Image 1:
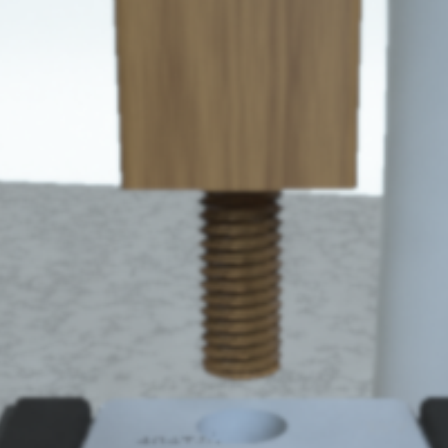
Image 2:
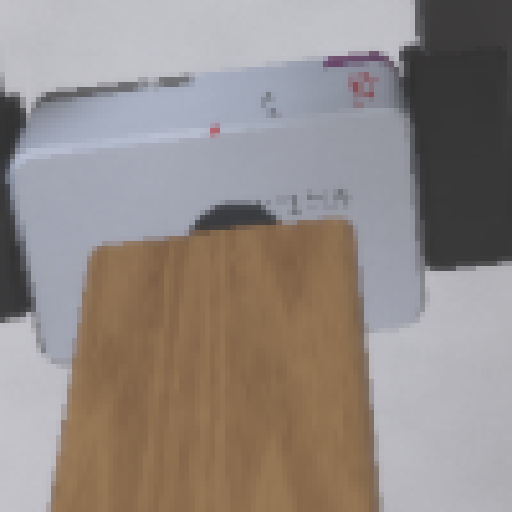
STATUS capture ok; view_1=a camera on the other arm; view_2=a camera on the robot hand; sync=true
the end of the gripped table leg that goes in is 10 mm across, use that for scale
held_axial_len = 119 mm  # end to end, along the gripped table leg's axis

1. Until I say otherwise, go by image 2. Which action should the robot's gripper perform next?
It's lined up and straight, so guide it straight in.
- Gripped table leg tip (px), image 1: x=241, y=368
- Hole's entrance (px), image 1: x=242, y=425
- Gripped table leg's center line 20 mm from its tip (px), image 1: x=240, y=201
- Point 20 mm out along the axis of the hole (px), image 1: x=241, y=267
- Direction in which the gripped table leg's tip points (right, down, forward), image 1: [0.00, 0.92, 0.39]
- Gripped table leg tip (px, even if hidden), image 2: x=237, y=279
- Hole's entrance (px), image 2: x=238, y=255
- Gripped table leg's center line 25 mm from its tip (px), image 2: x=235, y=367
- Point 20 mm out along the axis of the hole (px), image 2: x=236, y=320
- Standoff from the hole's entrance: 7.6 mm
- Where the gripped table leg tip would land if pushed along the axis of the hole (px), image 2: x=238, y=255
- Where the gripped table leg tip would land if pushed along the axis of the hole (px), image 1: x=242, y=425
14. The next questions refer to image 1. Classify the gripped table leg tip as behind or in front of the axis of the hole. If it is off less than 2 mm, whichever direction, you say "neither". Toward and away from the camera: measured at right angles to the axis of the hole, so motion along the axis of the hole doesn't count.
neither
